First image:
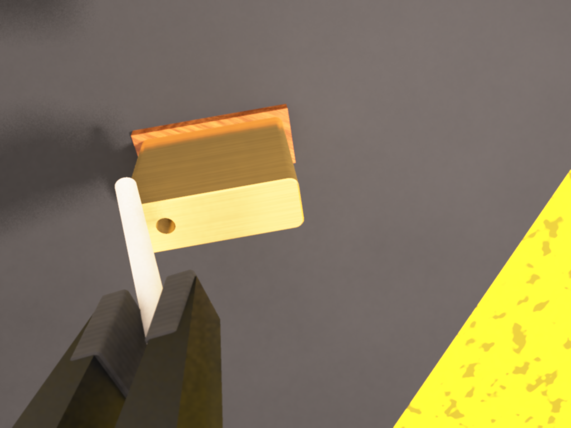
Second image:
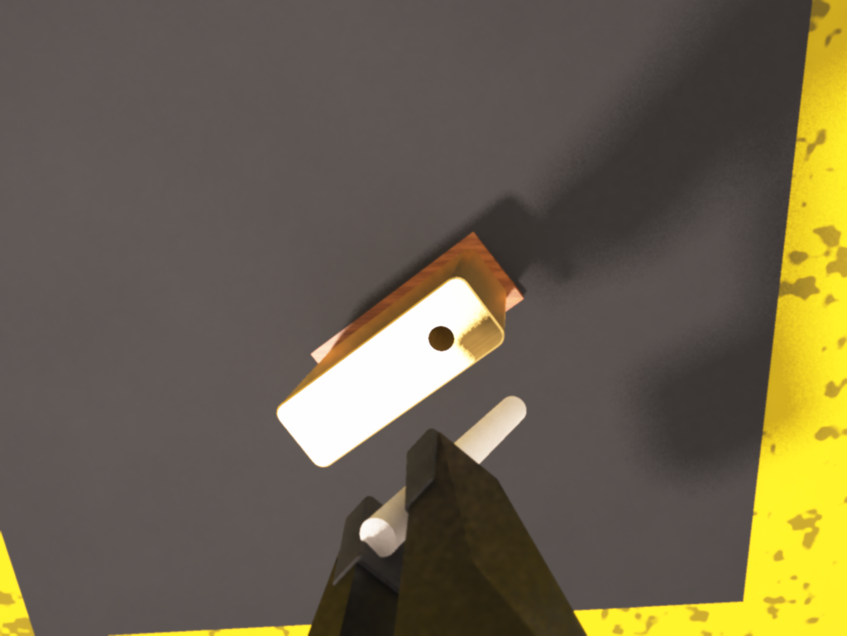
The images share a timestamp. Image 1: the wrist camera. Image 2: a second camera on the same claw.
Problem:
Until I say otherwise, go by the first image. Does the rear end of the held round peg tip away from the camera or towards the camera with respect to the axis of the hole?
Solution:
away
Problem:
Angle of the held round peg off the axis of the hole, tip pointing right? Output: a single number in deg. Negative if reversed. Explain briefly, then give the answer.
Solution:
Tip at (125, 185)
30 mm back along its center line: (141, 252)
If it were straight, that would be at (107, 242)
The difference has a component of 34.6 px right
At about 3.92 px/mm, that's 34.6 / 3.92 = 8.8 mm
Its rear end leans asin(8.8 / 30) = 17° that way, so its tip points left
Final answer: -17
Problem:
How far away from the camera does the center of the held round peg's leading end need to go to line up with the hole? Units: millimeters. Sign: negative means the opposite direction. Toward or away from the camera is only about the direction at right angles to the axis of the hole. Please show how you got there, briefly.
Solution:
The first image: tip at (125, 185), hole at (165, 226)
The second image: tip at (513, 409), hole at (441, 338)
Let g be the gap along the axis, d the offset away from the first image's camera, and s the offset to the right in the first image
s ≈ -15.3 mm
In the first image it looks -10.5 mm out along the axis: 0.57 g + 0.82 d + 0.06 s = -10.5
In the second image it looks 9.5 mm out along the axis: 0.26 g - 0.83 d + 0.5 s = 9.5
Solving: g = 8.9 mm, d = -17.9 mm
Final answer: 17.9
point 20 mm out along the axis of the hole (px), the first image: (159, 261)
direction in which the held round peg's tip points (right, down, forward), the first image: [-0.35, -0.64, 0.68]
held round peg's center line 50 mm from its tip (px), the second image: (428, 489)
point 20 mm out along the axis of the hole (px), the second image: (432, 360)
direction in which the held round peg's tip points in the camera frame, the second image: [0.41, -0.18, 0.89]
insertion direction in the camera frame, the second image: [0.12, -0.22, 0.97]
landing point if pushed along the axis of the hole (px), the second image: (513, 397)
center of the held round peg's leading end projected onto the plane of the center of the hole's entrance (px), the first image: (130, 172)
